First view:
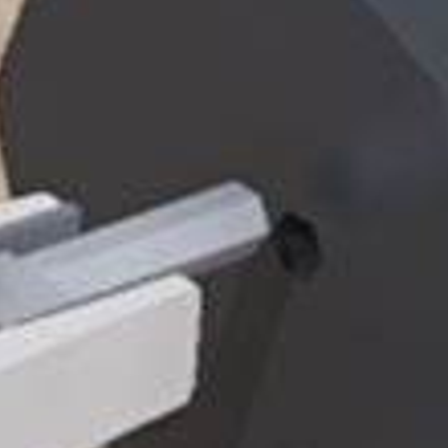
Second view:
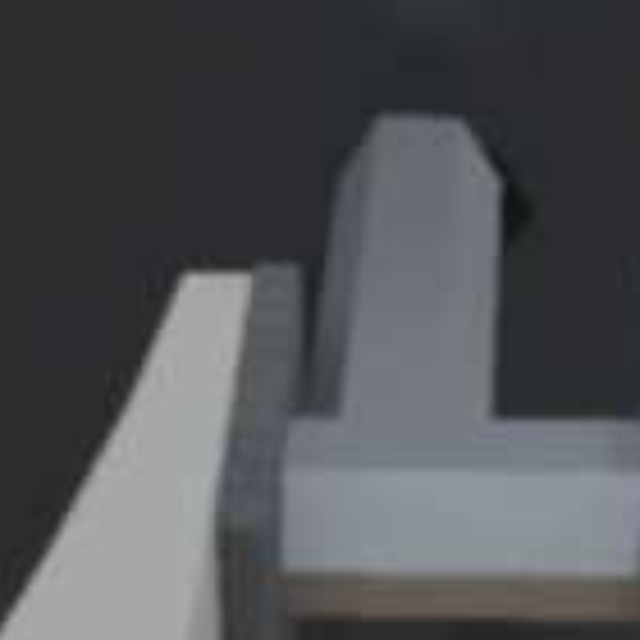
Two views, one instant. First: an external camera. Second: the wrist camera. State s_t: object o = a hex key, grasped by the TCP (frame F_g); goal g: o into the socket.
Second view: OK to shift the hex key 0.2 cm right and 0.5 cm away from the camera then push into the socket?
Yes. It's already straight, so go ahead.
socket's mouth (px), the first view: [297, 246]
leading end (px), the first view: [248, 216]
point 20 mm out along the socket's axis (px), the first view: [173, 291]
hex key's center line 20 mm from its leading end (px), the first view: [119, 262]
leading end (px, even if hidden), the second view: [420, 176]
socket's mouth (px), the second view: [454, 211]
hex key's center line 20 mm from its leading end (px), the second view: [404, 346]
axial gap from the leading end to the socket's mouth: 0.7 cm
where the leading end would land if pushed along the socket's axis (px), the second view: [423, 127]
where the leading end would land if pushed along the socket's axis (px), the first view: [291, 200]
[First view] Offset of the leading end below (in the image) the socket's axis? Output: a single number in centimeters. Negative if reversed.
-0.6
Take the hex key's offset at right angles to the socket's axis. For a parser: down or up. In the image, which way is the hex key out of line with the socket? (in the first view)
up
